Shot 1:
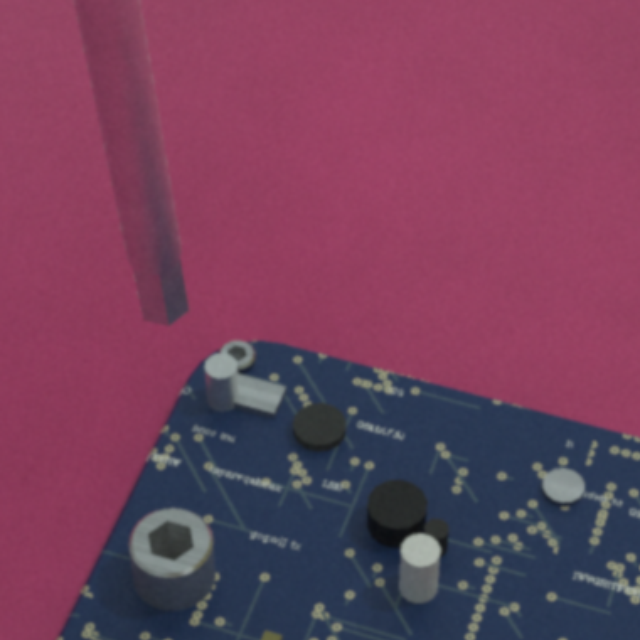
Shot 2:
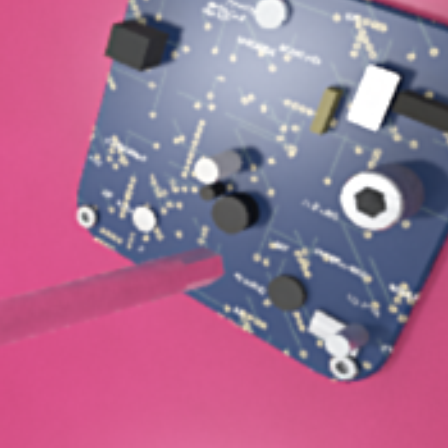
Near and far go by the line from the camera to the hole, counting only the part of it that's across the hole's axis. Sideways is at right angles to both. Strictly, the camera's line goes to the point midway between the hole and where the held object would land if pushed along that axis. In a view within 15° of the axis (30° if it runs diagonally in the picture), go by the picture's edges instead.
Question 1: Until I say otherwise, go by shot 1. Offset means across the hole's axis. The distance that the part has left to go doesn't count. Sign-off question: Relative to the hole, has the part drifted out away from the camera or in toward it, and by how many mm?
In toward the camera, 1 mm

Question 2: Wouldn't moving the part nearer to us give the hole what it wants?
No

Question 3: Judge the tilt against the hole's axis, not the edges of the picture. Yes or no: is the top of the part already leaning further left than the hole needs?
yes

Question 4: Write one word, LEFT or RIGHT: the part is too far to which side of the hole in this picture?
RIGHT

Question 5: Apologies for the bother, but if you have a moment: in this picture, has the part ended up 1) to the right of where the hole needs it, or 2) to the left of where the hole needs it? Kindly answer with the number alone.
1

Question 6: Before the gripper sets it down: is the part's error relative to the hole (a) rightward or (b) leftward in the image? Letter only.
a

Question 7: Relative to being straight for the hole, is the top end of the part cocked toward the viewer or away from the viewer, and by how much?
Toward the viewer, 7°
